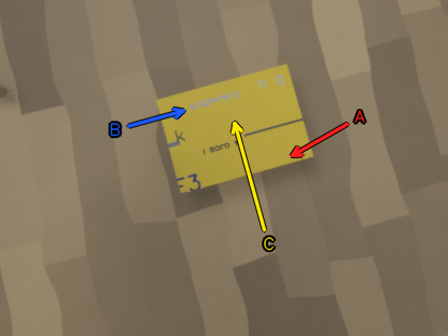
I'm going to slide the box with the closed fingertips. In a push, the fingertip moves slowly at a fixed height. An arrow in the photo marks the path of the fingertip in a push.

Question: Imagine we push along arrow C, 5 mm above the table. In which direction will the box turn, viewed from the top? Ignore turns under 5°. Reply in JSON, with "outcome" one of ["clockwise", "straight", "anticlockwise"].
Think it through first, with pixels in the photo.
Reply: The push goes from [264, 229] to [234, 123].
In the photo, it goes mostly up.
The center of mass is at [236, 130].
The push's line passes through the center of mass.
Pushing up, through the center of mass, slides it with almost no turn.
Answer: {"outcome": "straight"}
